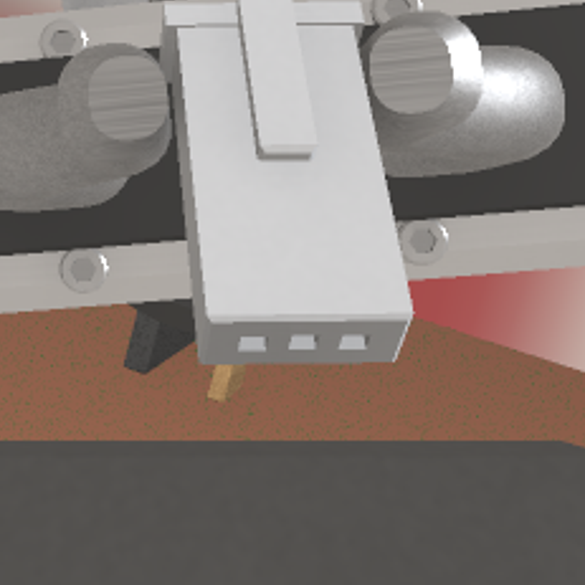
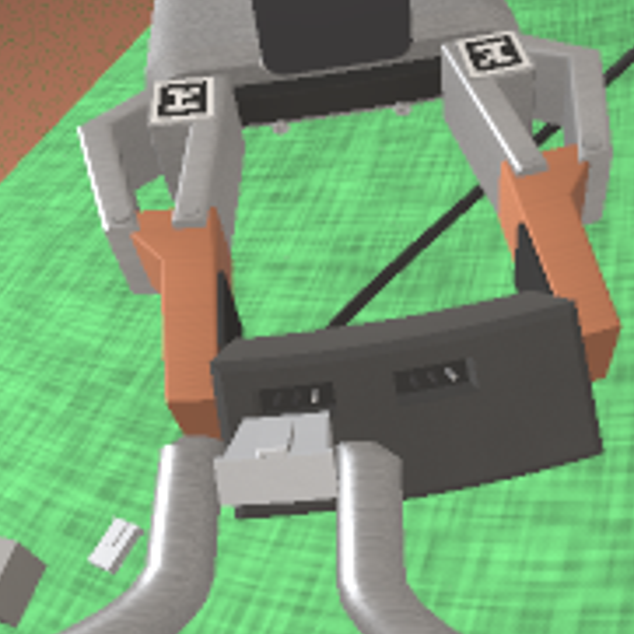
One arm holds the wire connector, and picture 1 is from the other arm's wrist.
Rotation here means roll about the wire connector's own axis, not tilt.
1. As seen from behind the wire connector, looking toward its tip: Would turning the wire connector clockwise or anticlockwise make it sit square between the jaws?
Clockwise
